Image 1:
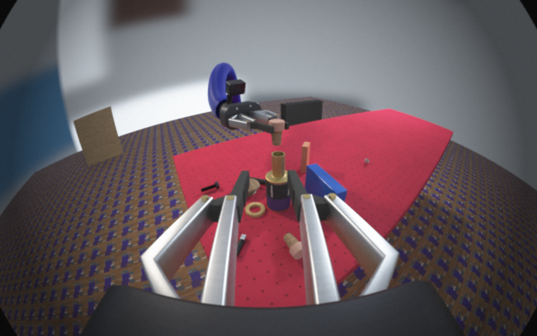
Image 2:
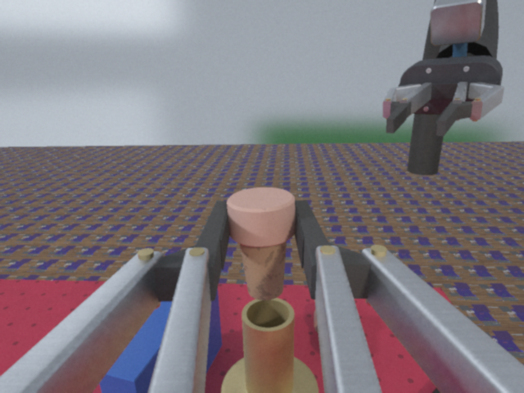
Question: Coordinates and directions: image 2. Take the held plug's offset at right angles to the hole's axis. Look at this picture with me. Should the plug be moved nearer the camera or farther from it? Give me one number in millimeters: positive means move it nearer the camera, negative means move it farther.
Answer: -5.5 mm
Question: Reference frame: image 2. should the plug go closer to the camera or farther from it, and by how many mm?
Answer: farther from the camera, 5.5 mm
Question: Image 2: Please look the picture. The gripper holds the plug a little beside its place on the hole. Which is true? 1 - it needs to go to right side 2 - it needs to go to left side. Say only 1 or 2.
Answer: 1
